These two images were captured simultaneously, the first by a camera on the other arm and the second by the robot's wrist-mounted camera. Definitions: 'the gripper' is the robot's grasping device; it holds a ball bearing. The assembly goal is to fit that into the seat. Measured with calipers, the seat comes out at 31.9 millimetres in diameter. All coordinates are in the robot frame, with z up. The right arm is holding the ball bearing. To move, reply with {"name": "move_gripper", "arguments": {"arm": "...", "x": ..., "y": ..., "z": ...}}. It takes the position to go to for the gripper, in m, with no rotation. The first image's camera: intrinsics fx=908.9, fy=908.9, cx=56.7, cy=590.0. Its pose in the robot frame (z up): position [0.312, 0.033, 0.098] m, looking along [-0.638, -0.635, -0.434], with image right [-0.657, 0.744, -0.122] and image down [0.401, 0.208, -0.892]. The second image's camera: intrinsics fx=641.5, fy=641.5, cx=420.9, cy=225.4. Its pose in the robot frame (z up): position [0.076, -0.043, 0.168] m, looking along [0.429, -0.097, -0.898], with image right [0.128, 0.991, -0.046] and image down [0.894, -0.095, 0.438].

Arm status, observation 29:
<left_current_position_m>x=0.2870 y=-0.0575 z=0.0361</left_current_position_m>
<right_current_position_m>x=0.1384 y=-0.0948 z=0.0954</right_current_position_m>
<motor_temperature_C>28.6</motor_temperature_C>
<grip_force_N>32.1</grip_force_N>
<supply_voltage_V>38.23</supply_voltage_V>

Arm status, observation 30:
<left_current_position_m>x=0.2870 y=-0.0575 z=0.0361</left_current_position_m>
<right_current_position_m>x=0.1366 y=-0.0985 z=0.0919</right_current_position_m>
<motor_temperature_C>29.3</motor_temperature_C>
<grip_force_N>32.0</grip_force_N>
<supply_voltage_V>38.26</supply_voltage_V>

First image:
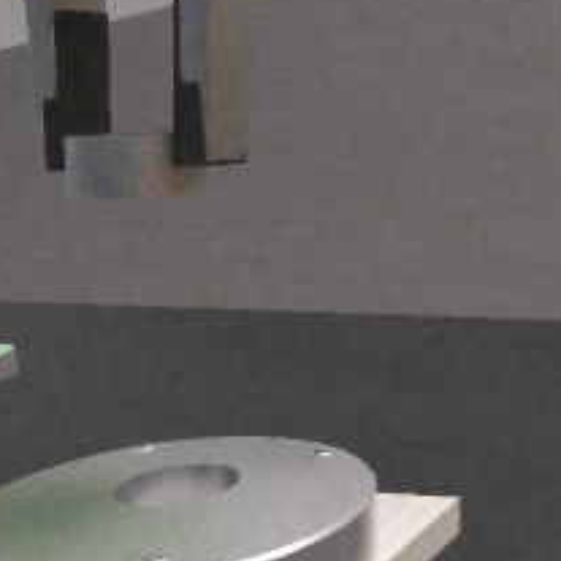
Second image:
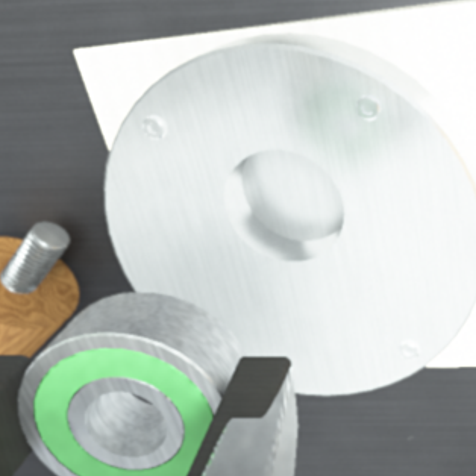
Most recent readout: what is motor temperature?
29.3 C
